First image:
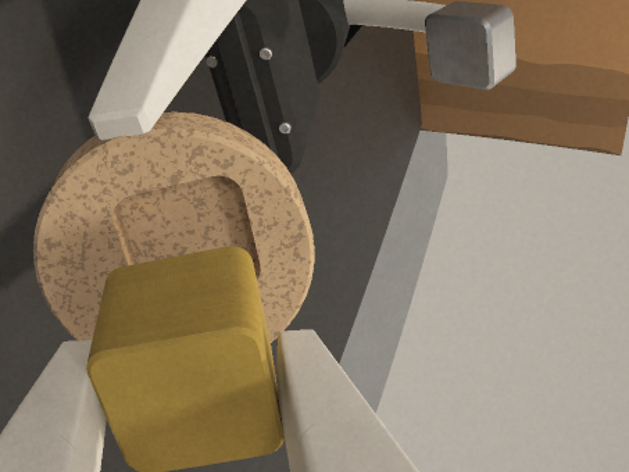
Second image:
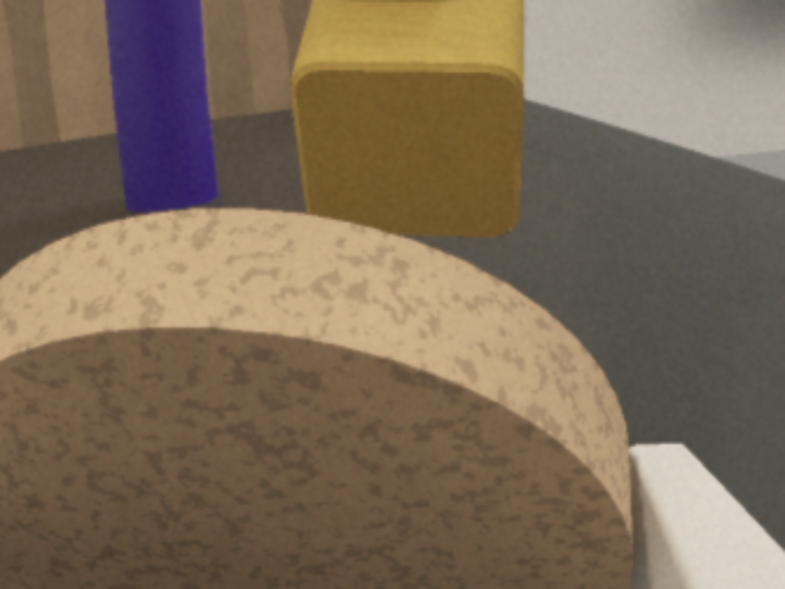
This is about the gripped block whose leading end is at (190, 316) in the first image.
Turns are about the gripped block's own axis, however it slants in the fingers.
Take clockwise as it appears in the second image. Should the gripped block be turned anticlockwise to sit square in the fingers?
yes

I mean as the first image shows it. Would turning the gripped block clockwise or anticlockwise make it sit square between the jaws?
clockwise

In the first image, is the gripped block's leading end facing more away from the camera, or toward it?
away
